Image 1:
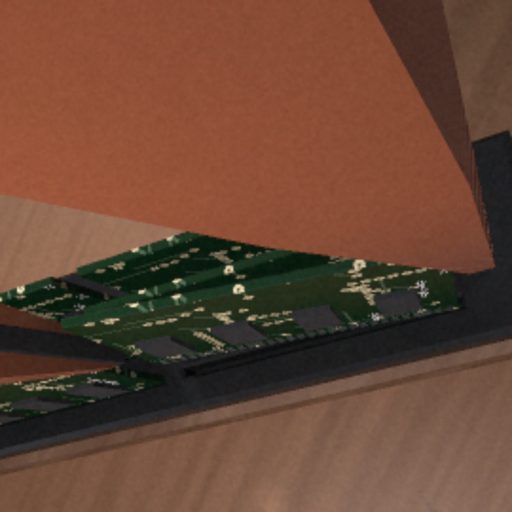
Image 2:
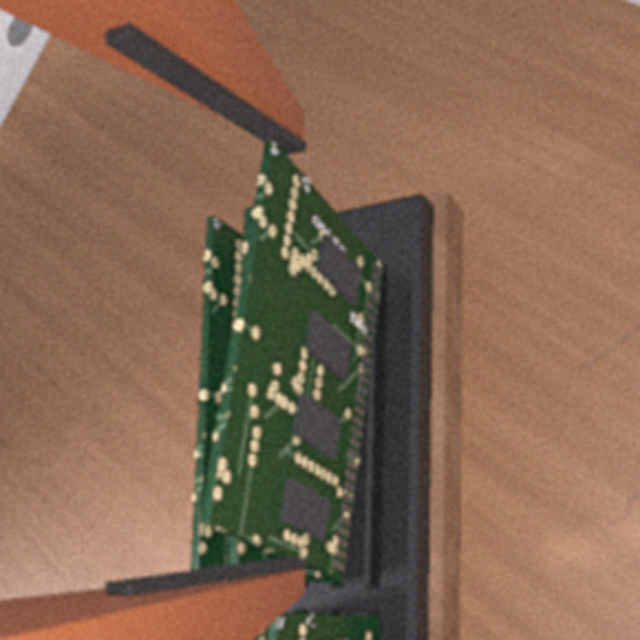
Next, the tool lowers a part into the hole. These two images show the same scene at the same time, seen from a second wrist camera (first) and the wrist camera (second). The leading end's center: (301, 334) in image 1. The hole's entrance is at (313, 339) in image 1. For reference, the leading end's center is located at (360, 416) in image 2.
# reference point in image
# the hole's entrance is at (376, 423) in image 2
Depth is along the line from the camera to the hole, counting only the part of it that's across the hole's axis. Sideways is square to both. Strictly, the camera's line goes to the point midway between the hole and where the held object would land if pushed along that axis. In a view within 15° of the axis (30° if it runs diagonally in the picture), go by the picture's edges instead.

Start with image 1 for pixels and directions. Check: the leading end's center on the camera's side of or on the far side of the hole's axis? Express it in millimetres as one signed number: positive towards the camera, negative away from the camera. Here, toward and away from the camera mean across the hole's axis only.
+0.1
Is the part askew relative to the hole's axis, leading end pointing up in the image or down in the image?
down
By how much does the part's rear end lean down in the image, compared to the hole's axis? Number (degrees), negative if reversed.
-5
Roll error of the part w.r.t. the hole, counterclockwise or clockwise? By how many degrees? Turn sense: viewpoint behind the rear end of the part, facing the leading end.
2° clockwise
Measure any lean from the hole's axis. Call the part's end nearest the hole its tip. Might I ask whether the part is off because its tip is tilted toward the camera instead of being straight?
No
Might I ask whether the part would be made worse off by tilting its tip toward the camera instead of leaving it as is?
No
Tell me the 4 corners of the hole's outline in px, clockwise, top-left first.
(184, 367), (457, 296), (460, 306), (186, 376)
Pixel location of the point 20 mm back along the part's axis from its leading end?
(276, 313)
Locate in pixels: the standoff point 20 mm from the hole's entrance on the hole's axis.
(274, 324)
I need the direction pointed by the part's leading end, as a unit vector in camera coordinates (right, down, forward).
[0.25, 0.06, 0.97]
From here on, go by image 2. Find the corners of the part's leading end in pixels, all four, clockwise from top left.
(375, 272), (383, 271), (344, 574), (336, 573)
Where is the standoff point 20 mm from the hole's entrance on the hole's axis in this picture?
(325, 401)
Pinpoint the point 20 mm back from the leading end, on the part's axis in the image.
(306, 374)
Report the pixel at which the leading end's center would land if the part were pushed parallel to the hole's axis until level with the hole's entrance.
(376, 423)
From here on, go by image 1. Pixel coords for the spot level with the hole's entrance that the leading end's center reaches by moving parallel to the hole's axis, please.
(313, 338)
